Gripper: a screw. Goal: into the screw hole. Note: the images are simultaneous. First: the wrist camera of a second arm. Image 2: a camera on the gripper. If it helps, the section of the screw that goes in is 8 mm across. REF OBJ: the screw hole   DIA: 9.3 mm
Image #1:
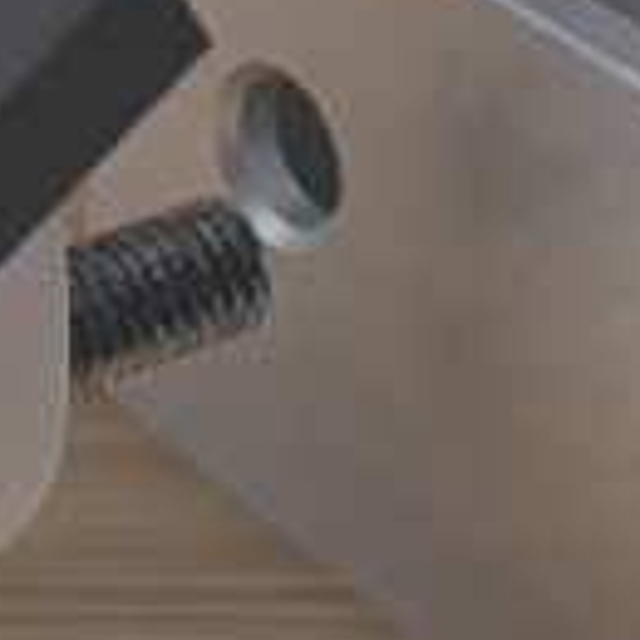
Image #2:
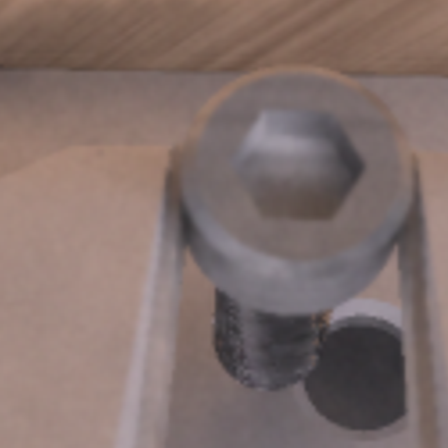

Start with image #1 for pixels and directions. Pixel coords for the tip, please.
[231, 261]
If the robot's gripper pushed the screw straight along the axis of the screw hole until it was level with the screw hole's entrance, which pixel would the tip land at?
[359, 207]
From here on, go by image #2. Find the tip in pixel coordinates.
[268, 339]
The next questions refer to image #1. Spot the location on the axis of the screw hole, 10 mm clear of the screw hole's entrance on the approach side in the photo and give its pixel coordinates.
[138, 214]
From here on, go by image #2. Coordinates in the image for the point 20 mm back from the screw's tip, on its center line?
[284, 247]
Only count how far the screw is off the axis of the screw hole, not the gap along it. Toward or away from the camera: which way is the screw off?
Toward the camera
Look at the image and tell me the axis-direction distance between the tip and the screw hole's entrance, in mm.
9.2
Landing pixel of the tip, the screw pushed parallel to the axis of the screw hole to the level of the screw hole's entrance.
[269, 373]
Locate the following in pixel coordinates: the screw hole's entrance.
[362, 368]
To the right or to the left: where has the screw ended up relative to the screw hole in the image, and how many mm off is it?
To the left, 7.1 mm
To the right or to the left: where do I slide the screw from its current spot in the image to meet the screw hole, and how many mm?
To the right, 7.1 mm
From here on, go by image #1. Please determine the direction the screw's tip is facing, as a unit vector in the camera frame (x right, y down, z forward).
[0.86, -0.37, 0.35]
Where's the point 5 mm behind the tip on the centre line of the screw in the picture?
[156, 289]
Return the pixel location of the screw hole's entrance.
[276, 158]
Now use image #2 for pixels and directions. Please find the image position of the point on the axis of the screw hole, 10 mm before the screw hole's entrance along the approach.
[369, 331]
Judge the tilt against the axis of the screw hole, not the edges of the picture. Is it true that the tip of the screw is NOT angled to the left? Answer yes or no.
no
